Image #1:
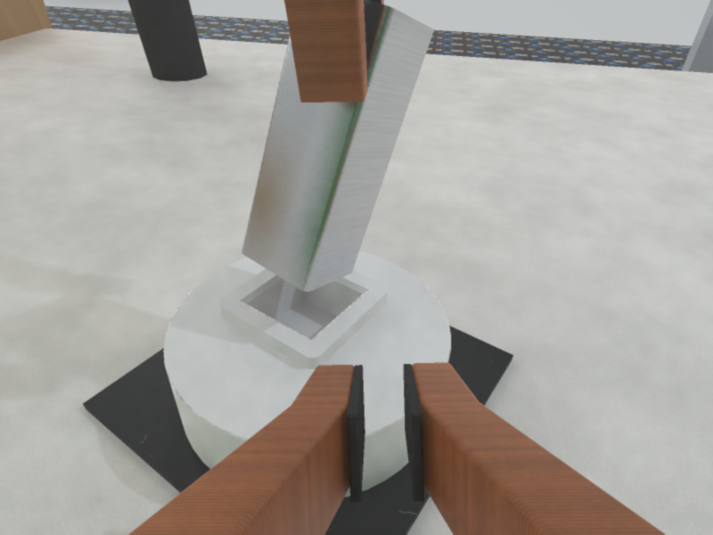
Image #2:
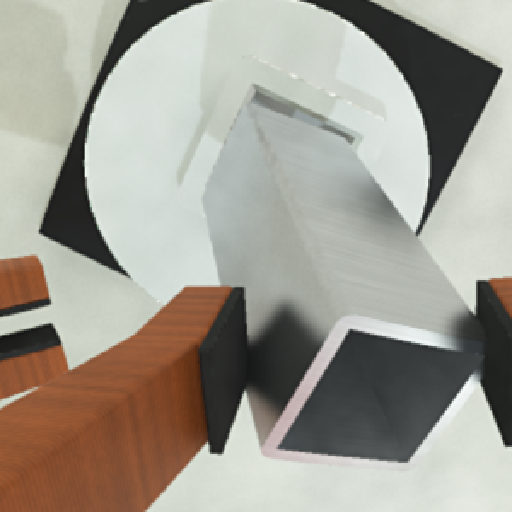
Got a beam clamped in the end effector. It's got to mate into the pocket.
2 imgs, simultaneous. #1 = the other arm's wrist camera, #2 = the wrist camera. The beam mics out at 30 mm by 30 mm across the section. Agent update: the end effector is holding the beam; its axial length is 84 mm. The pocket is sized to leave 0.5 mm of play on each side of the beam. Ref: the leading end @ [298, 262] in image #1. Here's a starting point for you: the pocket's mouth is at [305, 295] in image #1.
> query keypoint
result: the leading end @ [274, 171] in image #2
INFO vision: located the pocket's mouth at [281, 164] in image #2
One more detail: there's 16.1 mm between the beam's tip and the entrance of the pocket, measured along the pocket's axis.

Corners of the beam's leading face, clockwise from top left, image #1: [238, 251], [293, 237], [354, 271], [306, 293]
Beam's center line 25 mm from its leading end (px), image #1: [317, 197]
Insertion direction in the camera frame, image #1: [-0.03, 0.80, 0.60]
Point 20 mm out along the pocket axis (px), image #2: [279, 180]
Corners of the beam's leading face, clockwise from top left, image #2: [245, 100], [349, 139], [301, 234], [198, 203]
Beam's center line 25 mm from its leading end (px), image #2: [296, 219]
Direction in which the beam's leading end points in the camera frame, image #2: [-0.26, -0.41, 0.87]
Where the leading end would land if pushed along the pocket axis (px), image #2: [276, 159]
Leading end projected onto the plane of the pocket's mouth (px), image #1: [300, 297]

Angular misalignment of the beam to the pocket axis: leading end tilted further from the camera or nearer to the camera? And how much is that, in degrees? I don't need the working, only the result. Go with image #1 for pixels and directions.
9° nearer

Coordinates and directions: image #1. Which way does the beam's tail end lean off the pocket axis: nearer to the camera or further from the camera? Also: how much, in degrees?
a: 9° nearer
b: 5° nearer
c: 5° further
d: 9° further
d

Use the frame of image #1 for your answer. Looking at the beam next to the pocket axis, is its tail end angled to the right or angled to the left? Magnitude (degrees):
17° right

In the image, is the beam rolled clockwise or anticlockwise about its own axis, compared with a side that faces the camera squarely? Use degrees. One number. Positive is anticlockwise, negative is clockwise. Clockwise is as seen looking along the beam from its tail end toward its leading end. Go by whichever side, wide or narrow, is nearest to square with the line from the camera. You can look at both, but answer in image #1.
-32

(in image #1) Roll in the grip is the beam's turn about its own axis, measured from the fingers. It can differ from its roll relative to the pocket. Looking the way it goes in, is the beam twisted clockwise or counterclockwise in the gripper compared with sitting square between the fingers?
It's twisted clockwise in the gripper.

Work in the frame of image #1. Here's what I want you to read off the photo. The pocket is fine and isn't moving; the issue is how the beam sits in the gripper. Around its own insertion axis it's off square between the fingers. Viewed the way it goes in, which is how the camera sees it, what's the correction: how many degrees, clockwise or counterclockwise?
30 degrees counterclockwise
